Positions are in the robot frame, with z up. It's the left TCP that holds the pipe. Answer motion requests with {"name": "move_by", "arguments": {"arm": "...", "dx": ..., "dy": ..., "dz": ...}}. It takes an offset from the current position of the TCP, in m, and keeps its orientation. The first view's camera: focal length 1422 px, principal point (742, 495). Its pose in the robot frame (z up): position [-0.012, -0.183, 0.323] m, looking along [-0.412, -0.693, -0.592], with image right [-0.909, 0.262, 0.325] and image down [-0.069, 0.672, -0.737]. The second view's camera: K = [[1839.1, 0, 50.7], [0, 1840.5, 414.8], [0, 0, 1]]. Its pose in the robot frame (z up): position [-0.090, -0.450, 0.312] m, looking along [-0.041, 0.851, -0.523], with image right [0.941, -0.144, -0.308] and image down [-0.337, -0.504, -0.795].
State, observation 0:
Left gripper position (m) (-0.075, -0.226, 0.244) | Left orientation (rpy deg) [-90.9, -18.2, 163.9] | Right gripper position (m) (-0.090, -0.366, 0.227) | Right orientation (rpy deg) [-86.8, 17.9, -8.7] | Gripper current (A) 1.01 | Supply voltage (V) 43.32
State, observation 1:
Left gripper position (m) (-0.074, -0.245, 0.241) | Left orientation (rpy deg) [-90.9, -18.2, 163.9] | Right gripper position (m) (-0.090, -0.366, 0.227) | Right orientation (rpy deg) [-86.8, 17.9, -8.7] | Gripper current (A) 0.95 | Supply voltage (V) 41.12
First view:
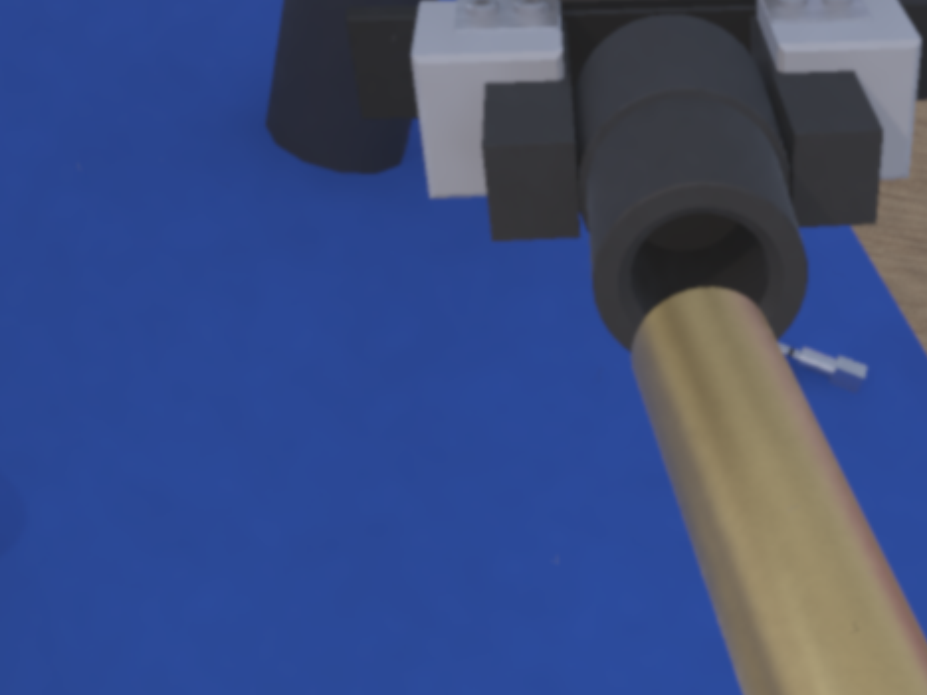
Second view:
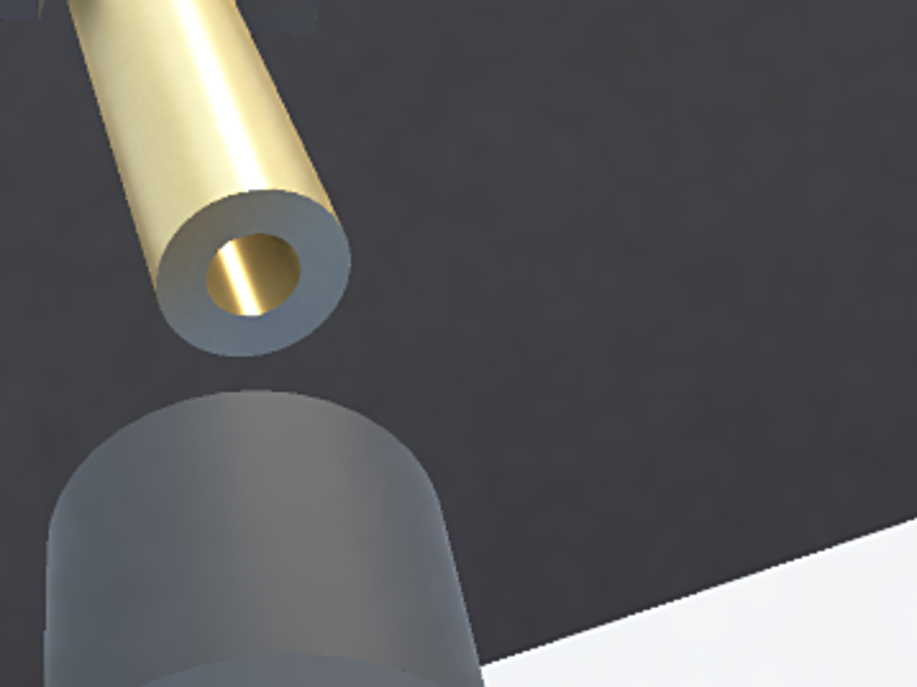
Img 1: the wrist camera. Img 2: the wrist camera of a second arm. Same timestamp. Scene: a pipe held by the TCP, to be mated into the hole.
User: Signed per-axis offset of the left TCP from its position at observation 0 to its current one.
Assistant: (0.001, -0.019, -0.003)

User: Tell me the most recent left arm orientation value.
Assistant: [-90.9, -18.2, 163.9]

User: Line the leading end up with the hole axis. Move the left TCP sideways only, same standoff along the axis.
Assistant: {"name": "move_by", "arguments": {"arm": "left", "dx": -0.004, "dy": 0.001, "dz": -0.006}}
